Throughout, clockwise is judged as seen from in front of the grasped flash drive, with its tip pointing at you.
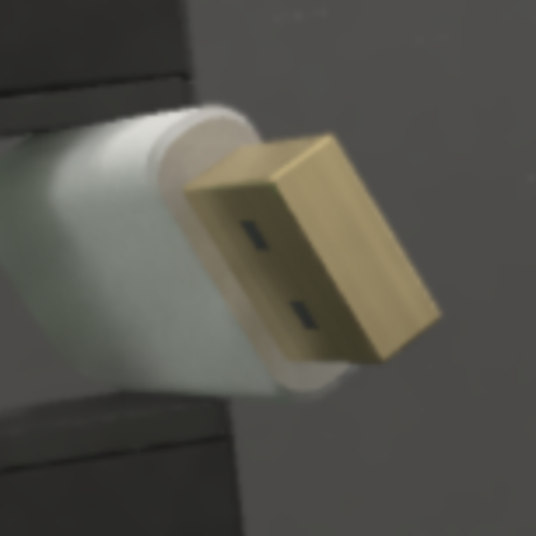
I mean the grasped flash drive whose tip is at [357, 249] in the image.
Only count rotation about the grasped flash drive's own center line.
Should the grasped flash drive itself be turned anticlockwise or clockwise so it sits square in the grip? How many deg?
clockwise, 26°
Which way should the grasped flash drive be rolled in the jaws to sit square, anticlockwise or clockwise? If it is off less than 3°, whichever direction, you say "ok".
clockwise
